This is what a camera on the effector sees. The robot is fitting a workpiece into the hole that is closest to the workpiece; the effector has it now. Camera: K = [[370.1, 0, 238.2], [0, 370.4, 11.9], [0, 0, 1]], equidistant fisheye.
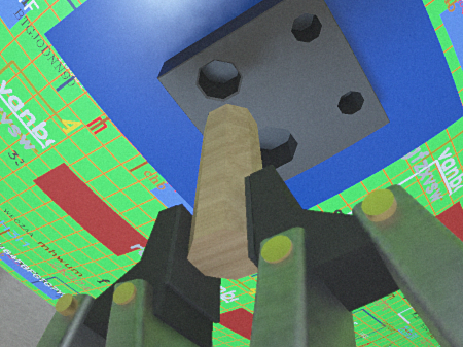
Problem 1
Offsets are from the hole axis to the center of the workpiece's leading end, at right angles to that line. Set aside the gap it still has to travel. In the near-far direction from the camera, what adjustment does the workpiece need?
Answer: Move it farther from the camera.
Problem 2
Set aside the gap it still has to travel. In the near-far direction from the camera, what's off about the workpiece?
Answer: It's too near the camera.
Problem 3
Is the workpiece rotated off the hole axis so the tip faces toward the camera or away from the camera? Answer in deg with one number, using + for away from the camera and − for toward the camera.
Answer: 3
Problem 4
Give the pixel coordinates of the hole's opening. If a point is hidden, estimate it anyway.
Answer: (219,80)
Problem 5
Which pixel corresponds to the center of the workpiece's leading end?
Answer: (230,127)
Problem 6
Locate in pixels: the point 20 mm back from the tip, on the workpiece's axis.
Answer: (230,166)
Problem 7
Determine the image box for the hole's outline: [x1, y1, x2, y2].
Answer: [198, 61, 240, 99]
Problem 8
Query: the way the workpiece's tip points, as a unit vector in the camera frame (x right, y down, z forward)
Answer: [-0.01, -0.22, 0.98]
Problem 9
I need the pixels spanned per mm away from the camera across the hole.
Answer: 2.3
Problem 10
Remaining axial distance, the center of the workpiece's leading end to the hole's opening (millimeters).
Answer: 37.4 mm
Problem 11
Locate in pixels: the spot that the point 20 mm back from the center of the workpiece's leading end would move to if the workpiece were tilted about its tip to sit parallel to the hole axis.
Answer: (230,169)
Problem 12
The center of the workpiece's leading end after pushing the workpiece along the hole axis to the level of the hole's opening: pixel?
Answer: (230,74)
